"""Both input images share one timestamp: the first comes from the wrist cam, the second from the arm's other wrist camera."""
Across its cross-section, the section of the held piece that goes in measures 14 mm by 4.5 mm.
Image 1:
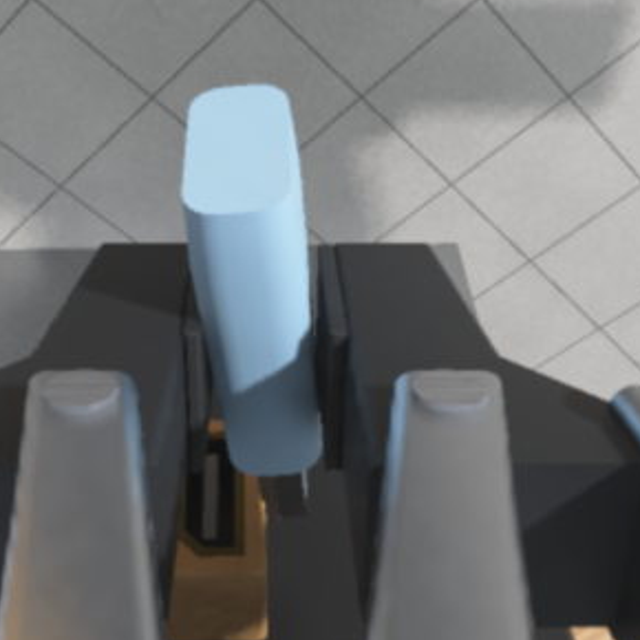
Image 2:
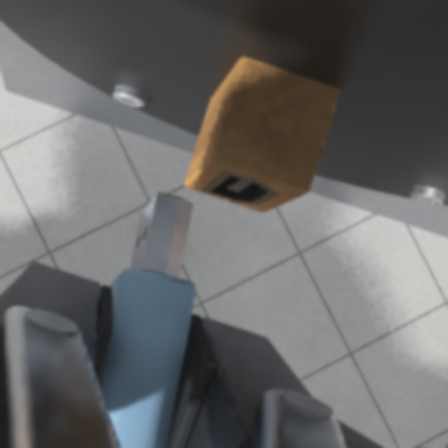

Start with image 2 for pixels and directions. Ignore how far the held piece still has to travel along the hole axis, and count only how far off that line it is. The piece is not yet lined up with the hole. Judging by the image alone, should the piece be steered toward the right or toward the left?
Toward the right
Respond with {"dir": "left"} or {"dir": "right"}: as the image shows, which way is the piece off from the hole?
{"dir": "left"}
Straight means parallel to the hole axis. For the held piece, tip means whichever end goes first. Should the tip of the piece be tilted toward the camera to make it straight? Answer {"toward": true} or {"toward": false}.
{"toward": true}
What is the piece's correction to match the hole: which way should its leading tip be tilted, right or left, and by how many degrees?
Right, 6 degrees
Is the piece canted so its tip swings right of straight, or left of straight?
Left
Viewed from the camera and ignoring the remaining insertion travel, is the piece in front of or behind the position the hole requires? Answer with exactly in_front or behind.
in_front
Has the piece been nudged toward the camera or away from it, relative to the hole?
Toward it
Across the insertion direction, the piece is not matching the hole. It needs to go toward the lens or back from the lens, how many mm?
Back from the lens, 0.9 mm.
